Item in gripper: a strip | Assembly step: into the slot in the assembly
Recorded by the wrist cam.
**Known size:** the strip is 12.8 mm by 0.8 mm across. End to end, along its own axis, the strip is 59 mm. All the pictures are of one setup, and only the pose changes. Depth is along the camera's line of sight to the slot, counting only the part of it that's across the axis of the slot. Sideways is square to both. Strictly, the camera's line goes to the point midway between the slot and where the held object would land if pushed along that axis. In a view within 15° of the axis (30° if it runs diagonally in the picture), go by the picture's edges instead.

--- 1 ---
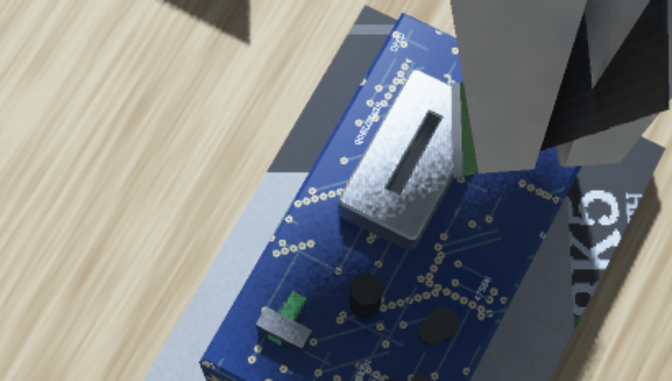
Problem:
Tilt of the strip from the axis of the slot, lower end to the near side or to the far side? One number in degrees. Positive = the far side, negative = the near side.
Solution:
15
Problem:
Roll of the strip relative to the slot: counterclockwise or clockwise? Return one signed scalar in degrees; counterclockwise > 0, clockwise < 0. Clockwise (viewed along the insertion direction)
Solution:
33
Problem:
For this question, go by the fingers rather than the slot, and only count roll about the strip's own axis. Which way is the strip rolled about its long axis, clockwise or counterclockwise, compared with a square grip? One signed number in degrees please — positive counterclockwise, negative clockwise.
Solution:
-2
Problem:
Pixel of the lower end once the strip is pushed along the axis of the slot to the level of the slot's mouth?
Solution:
(449, 155)

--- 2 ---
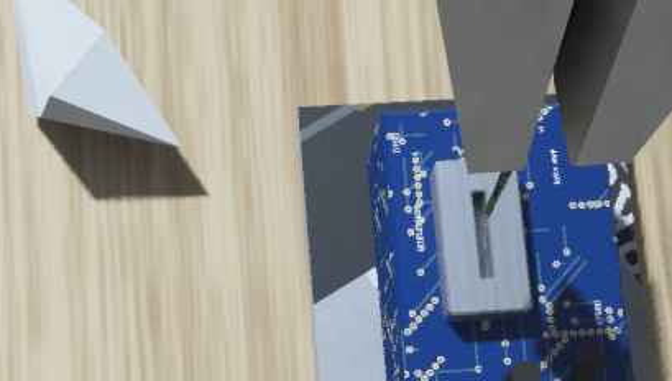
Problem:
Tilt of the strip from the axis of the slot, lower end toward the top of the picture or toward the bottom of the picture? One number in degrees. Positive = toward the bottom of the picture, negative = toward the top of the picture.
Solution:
4
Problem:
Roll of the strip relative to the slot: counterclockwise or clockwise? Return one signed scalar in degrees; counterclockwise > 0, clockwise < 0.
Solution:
-32
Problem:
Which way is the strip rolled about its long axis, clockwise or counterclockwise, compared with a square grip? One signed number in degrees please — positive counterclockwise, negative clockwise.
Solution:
-32
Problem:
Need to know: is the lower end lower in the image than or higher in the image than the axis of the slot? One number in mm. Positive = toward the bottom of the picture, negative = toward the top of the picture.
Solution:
-2
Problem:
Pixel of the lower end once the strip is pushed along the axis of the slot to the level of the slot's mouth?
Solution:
(481, 219)

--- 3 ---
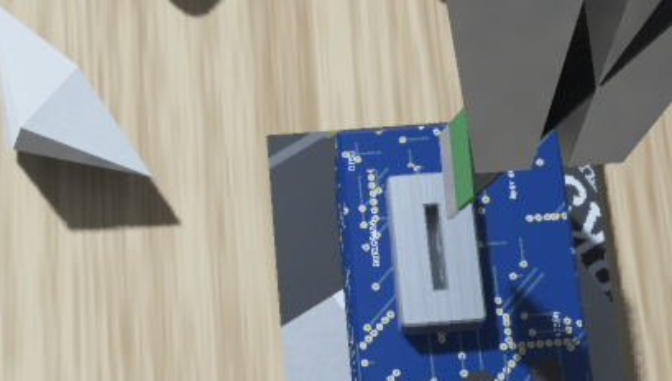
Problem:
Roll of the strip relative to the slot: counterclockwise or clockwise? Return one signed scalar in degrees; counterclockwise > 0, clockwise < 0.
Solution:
0
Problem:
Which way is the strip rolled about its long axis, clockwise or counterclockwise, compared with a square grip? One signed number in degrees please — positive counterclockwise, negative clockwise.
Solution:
-1
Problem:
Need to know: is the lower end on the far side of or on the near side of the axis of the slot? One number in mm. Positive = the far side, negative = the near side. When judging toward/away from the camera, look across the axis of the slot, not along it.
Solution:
4
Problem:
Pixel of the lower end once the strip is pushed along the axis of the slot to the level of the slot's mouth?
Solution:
(434, 218)

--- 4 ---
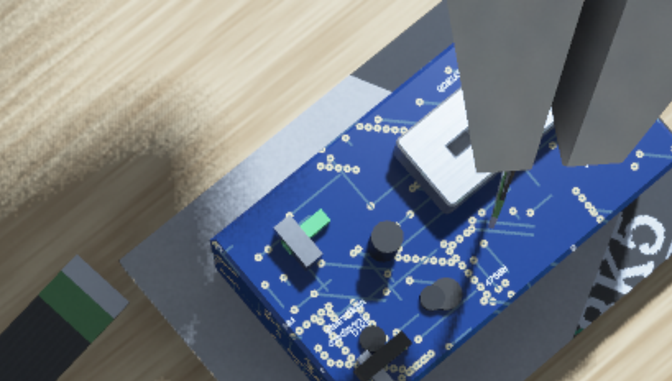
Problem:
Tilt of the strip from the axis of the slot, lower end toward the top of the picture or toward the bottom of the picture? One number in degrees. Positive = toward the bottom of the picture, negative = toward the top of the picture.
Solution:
8
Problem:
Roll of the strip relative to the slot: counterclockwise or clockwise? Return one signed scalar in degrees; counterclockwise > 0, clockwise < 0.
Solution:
34
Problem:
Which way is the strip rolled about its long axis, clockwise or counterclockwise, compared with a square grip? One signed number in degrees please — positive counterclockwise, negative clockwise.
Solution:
-20
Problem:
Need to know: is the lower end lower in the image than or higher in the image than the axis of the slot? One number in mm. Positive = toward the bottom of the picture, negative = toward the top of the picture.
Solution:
11
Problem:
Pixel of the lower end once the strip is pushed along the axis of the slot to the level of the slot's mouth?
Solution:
(494, 196)

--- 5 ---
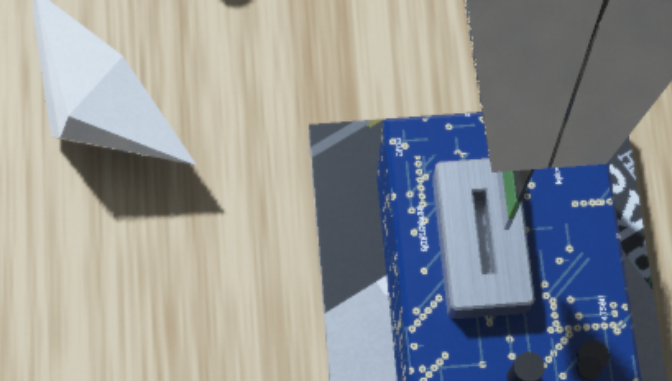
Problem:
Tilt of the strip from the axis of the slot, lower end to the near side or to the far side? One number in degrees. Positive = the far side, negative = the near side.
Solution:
0
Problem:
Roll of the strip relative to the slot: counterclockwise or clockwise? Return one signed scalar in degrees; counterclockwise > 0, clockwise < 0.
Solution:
0
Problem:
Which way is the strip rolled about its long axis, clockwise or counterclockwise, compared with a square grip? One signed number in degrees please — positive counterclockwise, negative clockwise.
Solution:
0
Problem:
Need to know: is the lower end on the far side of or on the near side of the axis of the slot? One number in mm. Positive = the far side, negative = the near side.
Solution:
0
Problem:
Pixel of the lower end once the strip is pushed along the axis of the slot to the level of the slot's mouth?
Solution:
(484, 231)

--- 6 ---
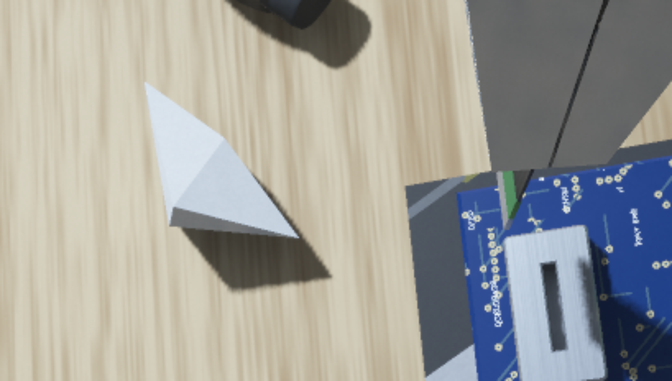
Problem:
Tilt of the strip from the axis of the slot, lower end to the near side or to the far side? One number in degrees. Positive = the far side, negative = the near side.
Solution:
0
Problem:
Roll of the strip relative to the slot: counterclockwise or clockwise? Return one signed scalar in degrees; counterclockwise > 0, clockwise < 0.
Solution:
0
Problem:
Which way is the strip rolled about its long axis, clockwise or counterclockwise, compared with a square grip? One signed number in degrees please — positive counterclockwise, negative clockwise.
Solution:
0
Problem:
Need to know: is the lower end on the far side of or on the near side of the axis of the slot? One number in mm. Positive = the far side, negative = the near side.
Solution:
15
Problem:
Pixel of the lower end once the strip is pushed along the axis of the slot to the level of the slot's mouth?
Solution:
(512, 226)

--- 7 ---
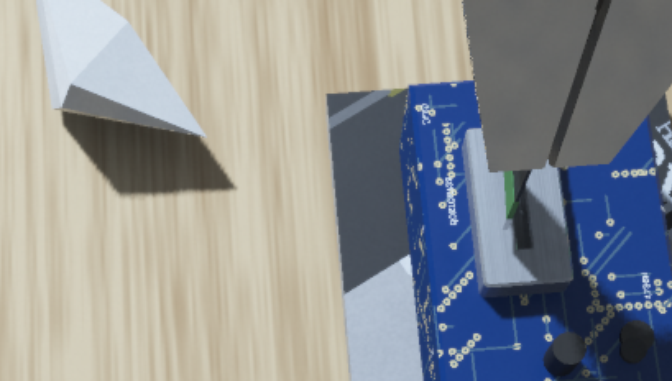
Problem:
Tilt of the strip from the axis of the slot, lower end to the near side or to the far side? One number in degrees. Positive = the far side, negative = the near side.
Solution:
0
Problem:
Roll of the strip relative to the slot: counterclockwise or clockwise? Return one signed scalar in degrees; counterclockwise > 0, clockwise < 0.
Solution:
-4
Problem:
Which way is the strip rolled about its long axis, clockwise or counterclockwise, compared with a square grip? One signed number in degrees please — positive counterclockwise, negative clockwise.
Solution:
-4
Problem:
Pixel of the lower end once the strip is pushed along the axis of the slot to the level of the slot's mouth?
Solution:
(498, 197)

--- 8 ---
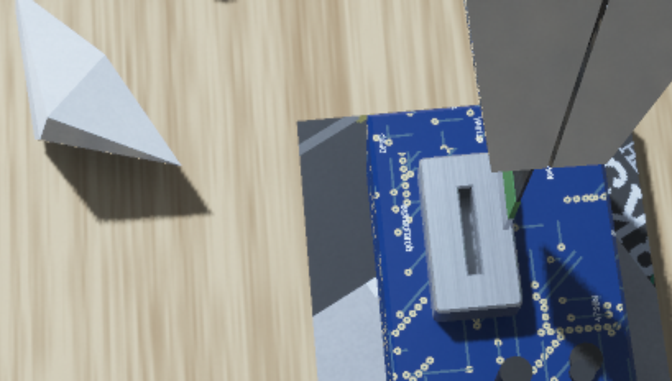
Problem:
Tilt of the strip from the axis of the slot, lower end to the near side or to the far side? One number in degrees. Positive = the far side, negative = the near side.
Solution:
-1
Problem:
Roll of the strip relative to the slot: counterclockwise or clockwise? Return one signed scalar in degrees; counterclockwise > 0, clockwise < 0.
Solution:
-1
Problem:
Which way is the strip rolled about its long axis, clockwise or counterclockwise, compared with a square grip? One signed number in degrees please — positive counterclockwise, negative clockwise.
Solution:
-1
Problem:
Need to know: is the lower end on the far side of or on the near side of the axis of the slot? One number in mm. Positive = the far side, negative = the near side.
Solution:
4
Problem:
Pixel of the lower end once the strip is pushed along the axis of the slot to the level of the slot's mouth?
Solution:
(494, 212)
